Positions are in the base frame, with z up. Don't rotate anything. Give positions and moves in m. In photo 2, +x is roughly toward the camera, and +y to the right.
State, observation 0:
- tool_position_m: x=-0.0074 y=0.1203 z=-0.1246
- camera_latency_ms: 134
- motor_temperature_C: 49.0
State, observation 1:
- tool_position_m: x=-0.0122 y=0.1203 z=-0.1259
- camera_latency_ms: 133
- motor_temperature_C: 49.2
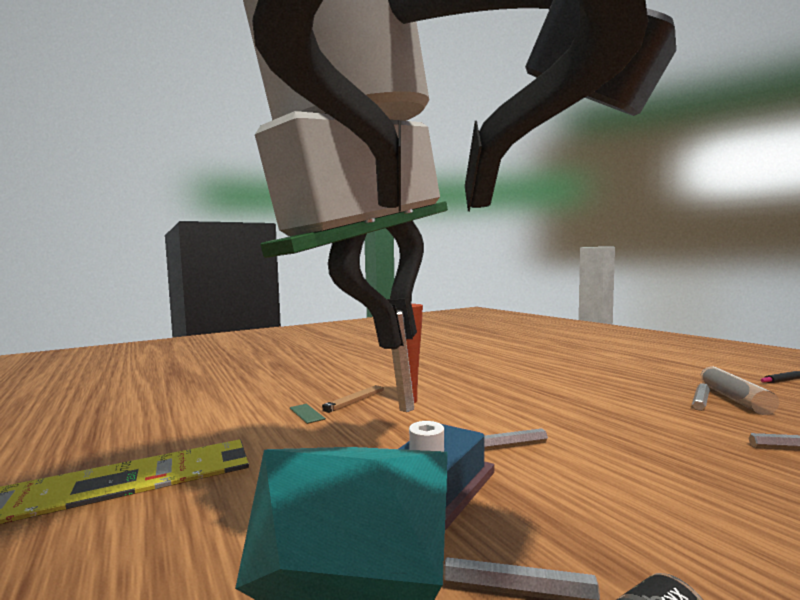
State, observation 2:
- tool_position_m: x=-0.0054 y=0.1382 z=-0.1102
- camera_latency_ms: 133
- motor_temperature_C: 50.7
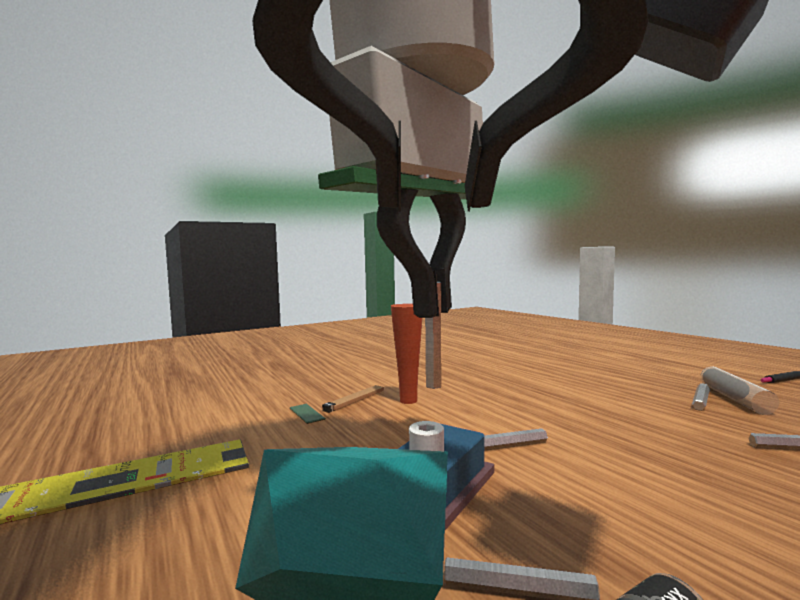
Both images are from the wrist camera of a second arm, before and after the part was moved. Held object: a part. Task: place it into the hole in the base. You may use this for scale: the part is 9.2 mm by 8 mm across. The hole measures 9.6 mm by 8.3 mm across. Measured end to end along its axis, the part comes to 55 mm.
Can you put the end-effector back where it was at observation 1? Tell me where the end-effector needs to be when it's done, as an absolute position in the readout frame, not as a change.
x=-0.0122 y=0.1203 z=-0.1259

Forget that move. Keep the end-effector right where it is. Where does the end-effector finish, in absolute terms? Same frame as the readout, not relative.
x=-0.0054 y=0.1382 z=-0.1102

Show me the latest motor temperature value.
50.7 C
